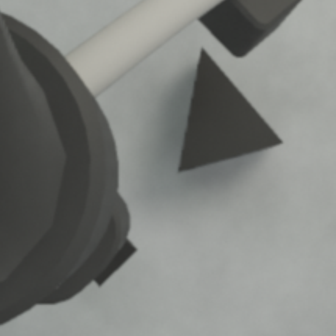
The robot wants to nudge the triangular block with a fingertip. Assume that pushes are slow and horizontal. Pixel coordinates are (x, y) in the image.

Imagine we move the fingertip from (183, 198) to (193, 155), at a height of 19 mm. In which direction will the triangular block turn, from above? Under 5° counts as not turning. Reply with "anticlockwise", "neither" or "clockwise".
clockwise
